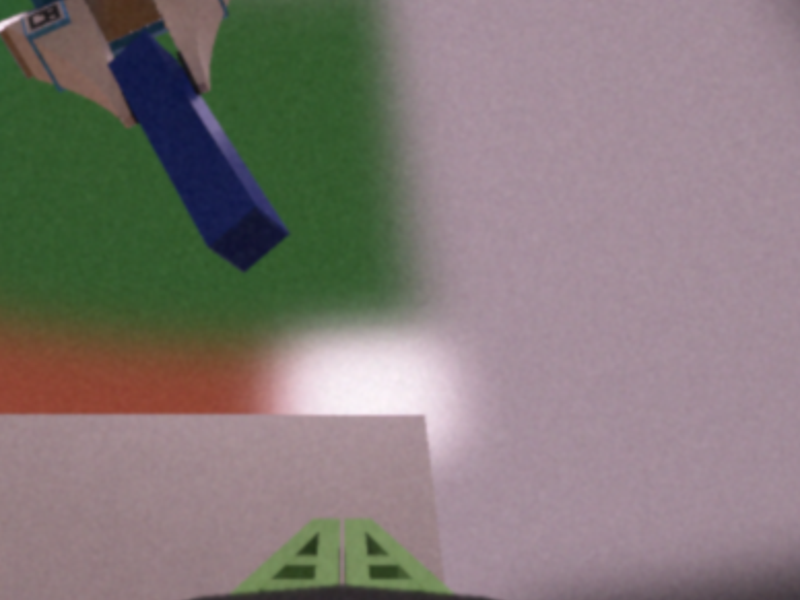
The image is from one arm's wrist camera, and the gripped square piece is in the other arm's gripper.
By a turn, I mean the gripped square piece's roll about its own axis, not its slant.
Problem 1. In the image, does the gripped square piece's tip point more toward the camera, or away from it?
Toward
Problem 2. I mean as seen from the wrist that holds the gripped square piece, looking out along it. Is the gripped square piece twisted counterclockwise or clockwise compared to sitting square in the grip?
Clockwise
